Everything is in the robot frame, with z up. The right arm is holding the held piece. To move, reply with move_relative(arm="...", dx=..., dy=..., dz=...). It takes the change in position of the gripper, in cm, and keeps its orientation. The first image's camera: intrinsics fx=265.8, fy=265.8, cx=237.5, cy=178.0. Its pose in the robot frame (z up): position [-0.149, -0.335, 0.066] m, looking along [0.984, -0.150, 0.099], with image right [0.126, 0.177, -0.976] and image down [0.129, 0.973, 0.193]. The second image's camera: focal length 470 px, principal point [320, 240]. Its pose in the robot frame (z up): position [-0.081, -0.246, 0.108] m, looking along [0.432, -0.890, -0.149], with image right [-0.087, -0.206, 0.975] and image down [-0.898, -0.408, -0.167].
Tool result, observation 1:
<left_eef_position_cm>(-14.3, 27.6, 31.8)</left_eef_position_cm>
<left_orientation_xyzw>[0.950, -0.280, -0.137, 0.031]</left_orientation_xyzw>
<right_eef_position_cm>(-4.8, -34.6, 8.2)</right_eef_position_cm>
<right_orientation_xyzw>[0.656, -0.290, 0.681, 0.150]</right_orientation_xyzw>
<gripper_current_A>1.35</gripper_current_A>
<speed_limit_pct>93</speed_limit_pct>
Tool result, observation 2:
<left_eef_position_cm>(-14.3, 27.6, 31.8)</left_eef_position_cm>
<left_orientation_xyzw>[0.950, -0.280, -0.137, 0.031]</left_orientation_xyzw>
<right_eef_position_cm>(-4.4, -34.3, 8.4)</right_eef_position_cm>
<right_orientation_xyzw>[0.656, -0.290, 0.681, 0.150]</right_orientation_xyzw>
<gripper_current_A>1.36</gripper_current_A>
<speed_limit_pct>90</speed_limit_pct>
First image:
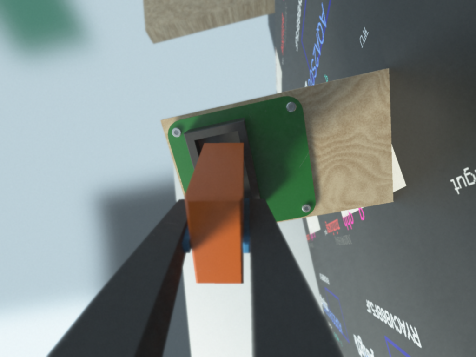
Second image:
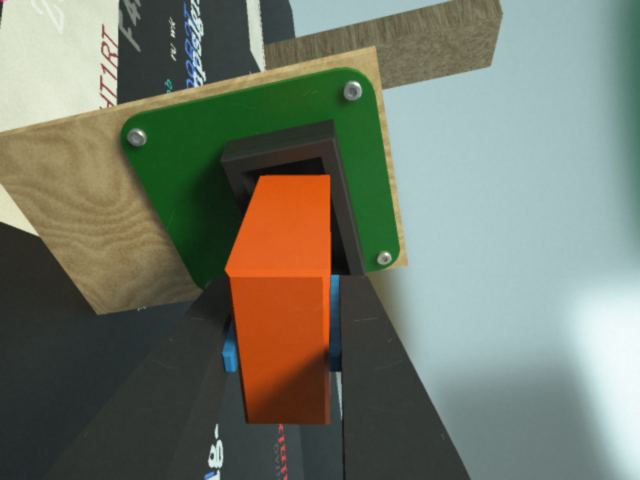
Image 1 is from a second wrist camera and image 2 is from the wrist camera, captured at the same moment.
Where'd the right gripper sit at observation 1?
(-4.8, -34.6, 8.2)
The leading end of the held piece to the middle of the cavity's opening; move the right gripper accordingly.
move_relative(arm="right", dx=0.4, dy=-0.2, dz=0.0)
